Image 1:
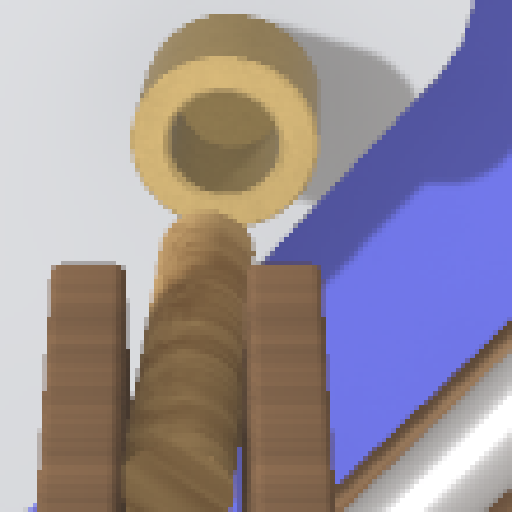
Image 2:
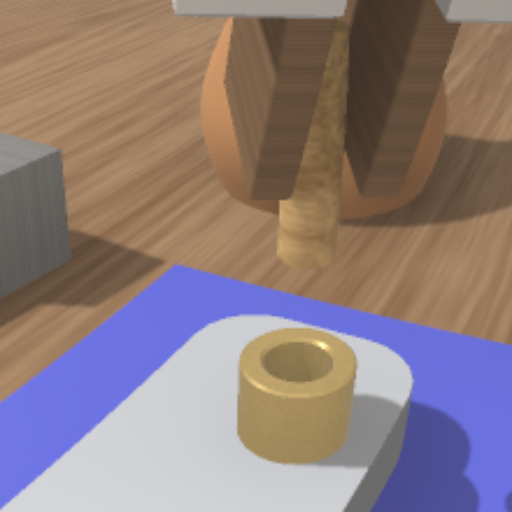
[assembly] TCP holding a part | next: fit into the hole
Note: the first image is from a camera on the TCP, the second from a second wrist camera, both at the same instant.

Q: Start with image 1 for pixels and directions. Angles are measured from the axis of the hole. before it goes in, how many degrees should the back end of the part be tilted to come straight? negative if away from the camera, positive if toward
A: +4°
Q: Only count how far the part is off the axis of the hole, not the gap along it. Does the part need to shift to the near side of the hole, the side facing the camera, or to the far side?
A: near
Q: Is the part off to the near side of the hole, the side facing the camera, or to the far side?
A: far
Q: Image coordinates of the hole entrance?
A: (224, 145)
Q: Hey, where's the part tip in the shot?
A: (207, 252)
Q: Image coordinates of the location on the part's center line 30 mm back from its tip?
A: (176, 484)
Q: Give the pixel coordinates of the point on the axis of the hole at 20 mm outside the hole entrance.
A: (208, 242)
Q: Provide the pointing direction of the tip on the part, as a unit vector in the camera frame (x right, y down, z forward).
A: [0.08, -0.62, 0.78]
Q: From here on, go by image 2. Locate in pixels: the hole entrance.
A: (298, 358)
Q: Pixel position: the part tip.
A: (306, 252)
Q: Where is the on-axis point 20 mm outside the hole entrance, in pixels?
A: (305, 235)
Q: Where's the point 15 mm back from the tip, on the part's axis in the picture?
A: (312, 149)
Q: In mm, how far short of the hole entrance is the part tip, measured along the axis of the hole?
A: 18.4 mm
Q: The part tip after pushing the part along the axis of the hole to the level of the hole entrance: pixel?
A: (299, 366)
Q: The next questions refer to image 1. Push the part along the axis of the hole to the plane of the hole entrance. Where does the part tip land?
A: (221, 163)
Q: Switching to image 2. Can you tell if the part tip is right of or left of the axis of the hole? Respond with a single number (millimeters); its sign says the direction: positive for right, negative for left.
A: +0.3
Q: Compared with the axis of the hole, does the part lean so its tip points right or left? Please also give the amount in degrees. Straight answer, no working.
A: left, 1 degree
